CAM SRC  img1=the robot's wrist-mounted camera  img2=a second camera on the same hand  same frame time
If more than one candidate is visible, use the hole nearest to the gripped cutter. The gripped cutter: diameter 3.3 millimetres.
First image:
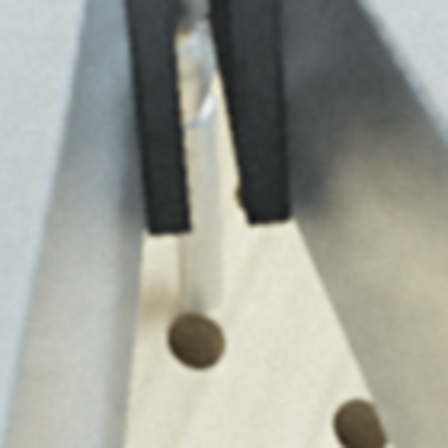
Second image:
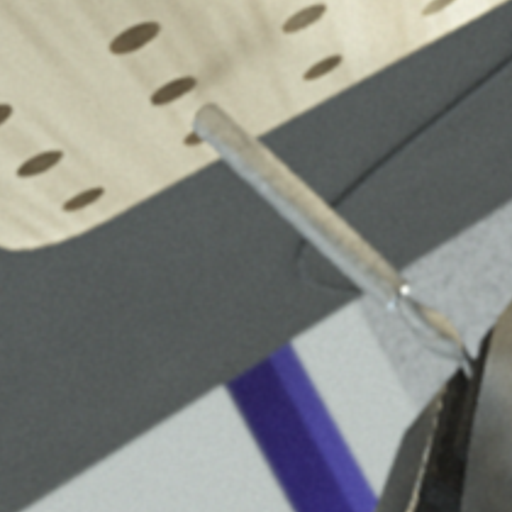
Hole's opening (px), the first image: (196,340)
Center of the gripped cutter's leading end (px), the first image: (201,295)
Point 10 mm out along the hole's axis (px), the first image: (234,287)
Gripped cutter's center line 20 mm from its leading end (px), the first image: (194,149)
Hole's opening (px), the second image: (173,91)
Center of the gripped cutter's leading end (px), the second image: (202,114)
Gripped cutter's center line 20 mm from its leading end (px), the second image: (359,260)
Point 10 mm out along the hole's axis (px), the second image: (226,186)
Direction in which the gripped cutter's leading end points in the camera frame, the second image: [-0.72, -0.68, 0.11]
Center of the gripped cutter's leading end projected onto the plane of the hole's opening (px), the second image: (190,92)
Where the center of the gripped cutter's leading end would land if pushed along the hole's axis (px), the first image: (193,307)

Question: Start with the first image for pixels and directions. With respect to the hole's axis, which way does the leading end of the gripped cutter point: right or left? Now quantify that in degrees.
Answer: 16° right

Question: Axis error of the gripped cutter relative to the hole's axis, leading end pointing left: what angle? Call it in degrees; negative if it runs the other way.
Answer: -16

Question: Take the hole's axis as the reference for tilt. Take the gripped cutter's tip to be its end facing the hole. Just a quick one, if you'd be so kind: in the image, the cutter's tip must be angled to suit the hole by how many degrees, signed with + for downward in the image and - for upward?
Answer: -5°

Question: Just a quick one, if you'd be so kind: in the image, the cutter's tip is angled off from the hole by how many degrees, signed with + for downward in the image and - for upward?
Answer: +5°

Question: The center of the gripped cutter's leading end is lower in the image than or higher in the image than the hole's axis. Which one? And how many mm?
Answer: 3 mm higher

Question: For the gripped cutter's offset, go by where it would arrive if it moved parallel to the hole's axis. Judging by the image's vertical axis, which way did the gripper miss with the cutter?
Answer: Up
